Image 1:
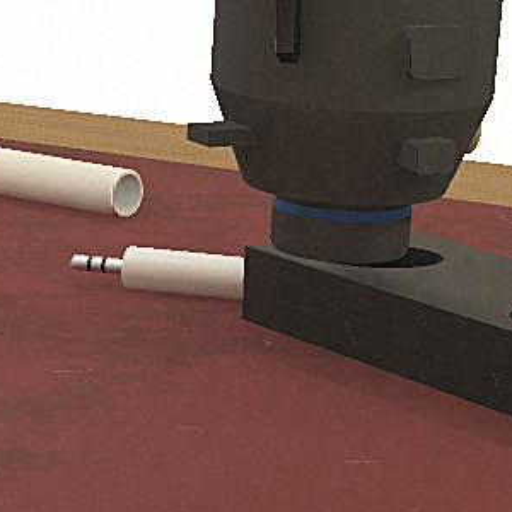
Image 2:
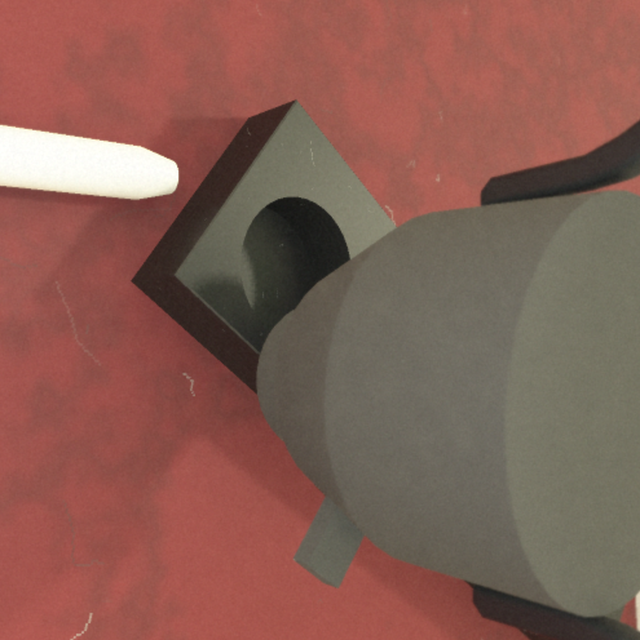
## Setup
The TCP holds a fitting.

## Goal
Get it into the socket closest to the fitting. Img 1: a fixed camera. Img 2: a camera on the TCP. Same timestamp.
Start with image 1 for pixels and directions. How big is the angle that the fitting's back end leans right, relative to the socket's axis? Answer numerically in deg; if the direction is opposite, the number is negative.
2
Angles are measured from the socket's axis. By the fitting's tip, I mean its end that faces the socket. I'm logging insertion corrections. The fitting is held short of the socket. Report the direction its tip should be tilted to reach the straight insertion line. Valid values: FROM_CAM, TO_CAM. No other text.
TO_CAM
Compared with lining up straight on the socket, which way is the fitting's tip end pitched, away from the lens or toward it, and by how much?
Away from the lens, 2°
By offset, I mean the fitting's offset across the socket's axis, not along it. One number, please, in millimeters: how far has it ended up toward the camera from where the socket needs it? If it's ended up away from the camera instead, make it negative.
+20.2 mm
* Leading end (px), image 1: (338, 248)
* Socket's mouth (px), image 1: (375, 255)
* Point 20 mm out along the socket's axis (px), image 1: (380, 163)
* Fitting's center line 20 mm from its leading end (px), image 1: (346, 153)
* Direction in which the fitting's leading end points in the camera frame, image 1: [-0.05, 0.96, 0.28]
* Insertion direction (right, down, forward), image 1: [-0.02, 0.97, 0.24]
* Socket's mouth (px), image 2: (299, 269)
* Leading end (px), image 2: (310, 377)
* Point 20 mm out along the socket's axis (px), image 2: (369, 261)
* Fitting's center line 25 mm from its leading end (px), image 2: (408, 385)
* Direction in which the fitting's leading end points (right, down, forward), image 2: [-0.68, -0.05, 0.73]
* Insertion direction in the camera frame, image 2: [-0.65, -0.02, 0.76]
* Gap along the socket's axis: 4.8 mm
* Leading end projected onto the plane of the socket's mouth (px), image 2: (295, 376)
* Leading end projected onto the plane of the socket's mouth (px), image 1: (337, 271)
